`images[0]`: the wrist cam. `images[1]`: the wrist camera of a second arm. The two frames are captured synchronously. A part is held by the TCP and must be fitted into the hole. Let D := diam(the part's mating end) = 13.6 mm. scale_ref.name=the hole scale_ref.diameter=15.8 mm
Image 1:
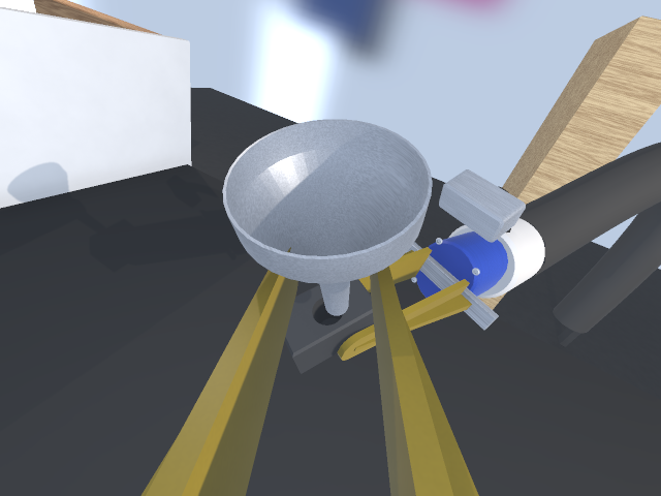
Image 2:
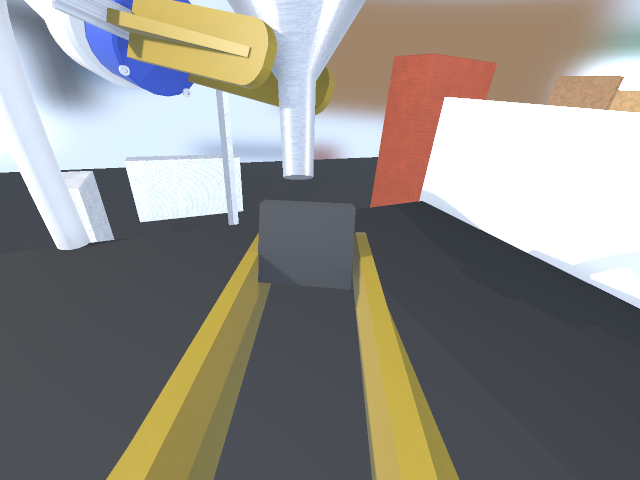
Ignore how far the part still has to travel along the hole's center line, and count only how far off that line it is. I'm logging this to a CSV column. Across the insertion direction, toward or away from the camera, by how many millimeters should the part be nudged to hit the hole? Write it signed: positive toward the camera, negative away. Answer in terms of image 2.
-2.5
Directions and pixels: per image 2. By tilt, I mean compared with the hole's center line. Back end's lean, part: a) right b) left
b
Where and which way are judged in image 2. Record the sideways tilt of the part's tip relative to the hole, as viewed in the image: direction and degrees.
Right, 4°
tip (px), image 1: (336, 304)
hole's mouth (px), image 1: (327, 310)
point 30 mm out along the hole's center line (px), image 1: (321, 276)
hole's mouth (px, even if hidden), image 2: (310, 205)
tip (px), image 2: (298, 177)
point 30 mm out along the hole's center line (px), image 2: (315, 123)
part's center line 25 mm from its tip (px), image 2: (297, 106)
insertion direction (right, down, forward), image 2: [-0.05, 1.00, 0.07]
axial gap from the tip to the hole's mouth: 9.7 mm
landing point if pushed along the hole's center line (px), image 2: (297, 204)
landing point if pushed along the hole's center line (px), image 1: (338, 314)
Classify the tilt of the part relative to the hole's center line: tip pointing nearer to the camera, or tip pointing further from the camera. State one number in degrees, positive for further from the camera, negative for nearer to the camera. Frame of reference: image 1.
3
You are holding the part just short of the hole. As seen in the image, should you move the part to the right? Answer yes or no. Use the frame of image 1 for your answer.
No
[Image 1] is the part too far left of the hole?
no
